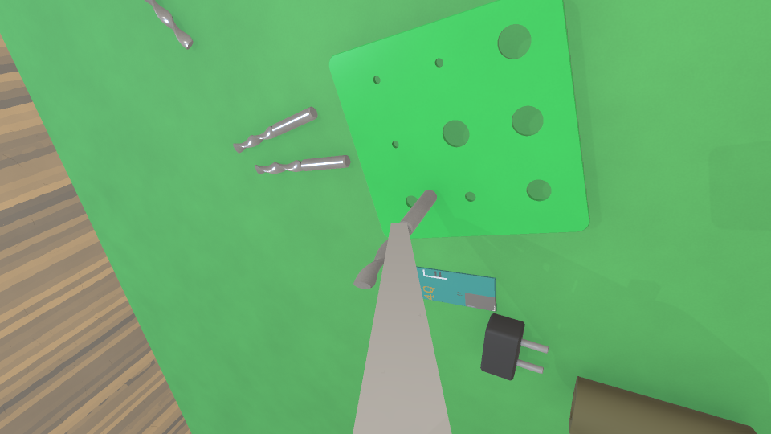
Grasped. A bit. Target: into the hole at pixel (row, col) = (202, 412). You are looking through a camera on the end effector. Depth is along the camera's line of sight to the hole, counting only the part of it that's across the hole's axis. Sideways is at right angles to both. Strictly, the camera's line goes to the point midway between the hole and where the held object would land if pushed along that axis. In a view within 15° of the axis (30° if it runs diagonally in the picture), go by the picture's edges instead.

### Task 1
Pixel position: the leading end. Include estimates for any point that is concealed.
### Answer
x=430, y=195

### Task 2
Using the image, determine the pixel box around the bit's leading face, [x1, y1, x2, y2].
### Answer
[425, 190, 436, 200]

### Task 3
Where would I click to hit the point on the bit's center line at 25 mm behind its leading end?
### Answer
x=413, y=217

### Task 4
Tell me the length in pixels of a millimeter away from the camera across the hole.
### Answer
1.4

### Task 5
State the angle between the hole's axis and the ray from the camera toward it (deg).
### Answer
35

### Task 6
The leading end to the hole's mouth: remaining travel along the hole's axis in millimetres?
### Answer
4 mm

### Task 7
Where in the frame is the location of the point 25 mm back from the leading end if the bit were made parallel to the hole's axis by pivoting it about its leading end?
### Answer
x=413, y=216

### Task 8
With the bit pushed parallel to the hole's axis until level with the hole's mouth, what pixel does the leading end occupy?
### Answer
x=432, y=192

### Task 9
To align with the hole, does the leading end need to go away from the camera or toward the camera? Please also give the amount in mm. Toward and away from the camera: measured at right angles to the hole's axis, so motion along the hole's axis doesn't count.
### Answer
14 mm away

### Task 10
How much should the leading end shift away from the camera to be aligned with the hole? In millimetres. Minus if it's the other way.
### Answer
14

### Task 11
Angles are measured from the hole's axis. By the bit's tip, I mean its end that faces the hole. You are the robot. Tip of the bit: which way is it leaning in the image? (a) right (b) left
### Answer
b

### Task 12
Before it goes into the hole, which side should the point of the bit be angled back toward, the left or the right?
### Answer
It should be angled back toward the right.

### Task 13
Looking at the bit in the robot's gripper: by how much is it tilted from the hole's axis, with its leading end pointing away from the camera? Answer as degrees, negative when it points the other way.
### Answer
-1

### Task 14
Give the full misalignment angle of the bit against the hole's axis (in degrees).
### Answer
2
